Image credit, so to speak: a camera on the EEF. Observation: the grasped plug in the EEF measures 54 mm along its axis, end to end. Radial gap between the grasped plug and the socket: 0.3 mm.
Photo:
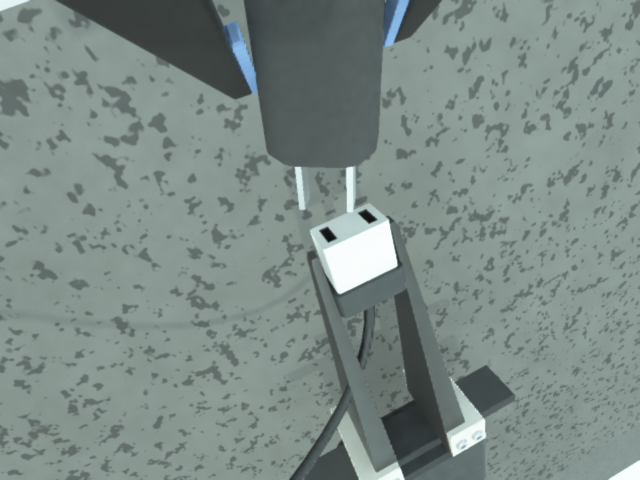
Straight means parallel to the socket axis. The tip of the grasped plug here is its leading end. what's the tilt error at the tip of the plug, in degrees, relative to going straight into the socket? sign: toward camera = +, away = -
-2.7°
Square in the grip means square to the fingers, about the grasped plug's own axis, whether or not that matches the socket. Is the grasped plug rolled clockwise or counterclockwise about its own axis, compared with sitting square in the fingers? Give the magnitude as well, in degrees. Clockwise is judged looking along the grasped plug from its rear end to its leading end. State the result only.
clockwise, 22.3 degrees
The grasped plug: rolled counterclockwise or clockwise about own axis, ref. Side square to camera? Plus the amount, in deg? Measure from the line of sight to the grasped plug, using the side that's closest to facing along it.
clockwise, 10.8 degrees
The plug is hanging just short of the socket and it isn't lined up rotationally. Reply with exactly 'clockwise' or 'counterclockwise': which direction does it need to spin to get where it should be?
counterclockwise
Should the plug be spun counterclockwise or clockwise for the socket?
Counterclockwise
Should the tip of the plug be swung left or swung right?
It should be swung right.
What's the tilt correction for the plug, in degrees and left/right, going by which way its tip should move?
12.5° right
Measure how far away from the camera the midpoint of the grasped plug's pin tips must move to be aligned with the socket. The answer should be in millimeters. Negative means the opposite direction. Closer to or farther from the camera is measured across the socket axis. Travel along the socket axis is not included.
1
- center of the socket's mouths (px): (347, 225)
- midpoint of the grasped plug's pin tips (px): (327, 205)
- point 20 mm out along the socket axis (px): (329, 161)
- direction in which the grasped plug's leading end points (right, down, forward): [0.05, 0.80, 0.60]
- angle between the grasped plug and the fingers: 53.1 degrees
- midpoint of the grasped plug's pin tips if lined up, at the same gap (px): (340, 199)
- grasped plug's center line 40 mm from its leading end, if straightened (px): (277, 44)
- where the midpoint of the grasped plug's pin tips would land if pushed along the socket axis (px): (335, 231)
